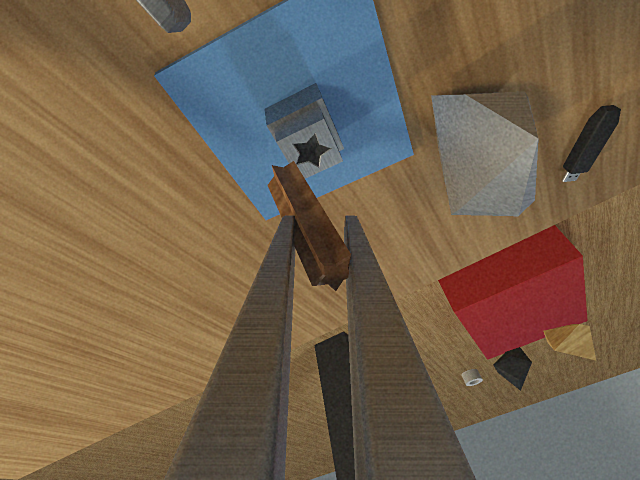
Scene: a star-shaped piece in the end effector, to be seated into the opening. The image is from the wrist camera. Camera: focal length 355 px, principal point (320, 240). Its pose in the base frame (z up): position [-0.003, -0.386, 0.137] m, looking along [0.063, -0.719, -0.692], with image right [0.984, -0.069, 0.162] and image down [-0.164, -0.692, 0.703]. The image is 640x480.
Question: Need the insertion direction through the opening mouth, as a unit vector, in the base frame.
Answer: [0.00, 0.00, -1.00]

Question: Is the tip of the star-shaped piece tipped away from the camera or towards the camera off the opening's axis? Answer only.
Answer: Away

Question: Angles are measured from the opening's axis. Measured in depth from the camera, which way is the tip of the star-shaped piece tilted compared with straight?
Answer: Away from the camera

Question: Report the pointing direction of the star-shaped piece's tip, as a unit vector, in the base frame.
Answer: [-0.18, -0.07, -0.98]

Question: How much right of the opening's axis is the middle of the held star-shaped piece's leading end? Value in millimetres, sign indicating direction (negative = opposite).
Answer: -10.3

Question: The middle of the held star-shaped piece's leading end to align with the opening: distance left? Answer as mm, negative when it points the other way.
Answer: -10.3

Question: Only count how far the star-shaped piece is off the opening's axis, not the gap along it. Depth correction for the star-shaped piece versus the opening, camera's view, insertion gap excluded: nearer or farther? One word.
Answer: farther

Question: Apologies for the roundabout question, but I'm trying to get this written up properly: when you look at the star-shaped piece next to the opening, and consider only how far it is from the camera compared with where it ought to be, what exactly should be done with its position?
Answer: Move it farther from the camera

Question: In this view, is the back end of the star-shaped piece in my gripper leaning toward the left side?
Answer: No

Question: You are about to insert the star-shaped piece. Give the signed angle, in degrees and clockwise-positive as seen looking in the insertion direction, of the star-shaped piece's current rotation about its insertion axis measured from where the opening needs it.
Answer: +22.8°

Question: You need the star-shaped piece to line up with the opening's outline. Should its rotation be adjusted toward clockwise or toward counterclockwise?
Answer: It should be adjusted toward counterclockwise.

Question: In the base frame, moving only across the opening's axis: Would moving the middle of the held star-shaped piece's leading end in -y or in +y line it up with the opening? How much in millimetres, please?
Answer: -y, 6.7 mm

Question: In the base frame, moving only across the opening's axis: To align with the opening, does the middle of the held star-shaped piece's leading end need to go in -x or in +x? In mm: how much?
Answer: +x, 10.8 mm
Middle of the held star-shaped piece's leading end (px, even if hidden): (283, 175)
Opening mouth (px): (310, 152)
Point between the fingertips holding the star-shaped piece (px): (319, 224)
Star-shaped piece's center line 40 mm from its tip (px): (330, 264)
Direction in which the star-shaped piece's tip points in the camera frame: [-0.33, -0.61, 0.72]
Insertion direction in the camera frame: [-0.16, -0.70, 0.69]

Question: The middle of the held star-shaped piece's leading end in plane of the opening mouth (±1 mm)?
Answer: No
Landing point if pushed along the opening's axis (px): (278, 139)
